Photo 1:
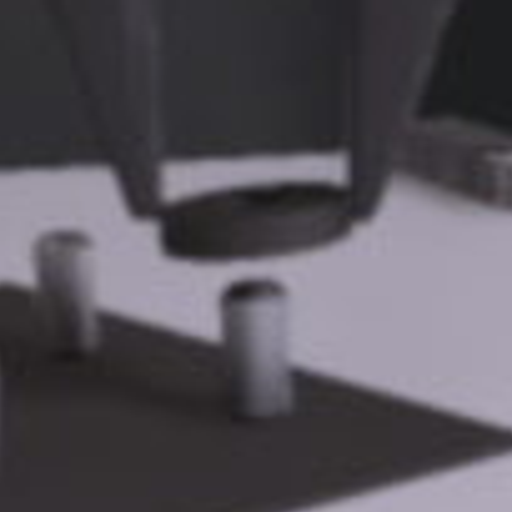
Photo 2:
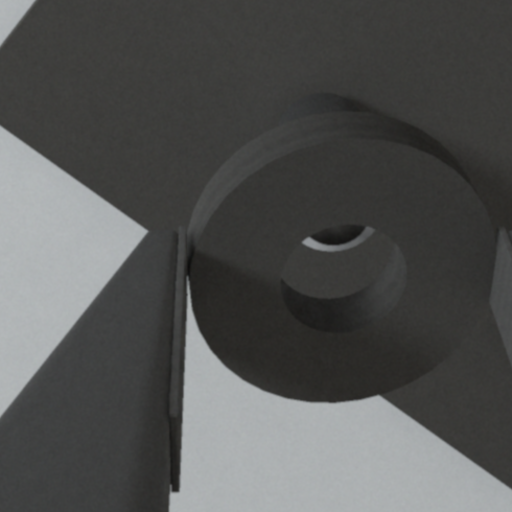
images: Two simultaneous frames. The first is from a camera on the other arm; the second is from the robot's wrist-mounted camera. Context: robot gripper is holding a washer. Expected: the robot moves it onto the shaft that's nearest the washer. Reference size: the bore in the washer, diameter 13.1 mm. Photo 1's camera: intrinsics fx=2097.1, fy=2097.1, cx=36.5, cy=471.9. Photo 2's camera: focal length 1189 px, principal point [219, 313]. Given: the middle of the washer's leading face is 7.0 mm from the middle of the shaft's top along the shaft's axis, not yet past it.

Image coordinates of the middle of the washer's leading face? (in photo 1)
[257, 241]

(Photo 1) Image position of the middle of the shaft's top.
[253, 283]

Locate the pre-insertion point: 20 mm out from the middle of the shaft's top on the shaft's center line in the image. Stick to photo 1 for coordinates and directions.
[250, 161]

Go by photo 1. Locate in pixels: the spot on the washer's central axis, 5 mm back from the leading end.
[253, 210]

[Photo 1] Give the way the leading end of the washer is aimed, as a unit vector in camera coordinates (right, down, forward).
[0.13, 0.95, 0.28]

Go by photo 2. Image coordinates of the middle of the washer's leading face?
[333, 247]

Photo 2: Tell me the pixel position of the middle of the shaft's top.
[334, 215]

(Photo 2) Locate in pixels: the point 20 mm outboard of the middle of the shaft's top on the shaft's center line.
[351, 315]

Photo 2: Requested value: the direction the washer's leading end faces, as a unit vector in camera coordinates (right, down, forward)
[-0.08, -0.55, 0.83]

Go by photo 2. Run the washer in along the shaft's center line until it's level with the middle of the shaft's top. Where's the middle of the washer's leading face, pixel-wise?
[328, 215]

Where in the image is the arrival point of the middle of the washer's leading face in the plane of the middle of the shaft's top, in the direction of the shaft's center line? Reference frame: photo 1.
[257, 283]

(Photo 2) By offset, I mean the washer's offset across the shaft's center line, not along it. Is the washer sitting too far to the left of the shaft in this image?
Yes

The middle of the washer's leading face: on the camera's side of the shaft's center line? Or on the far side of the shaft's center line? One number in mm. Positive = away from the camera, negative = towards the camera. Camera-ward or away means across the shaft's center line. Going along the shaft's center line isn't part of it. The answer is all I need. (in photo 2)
-0.2

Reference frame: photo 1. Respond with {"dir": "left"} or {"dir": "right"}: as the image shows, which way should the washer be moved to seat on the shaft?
{"dir": "left"}

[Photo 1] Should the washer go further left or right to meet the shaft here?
left
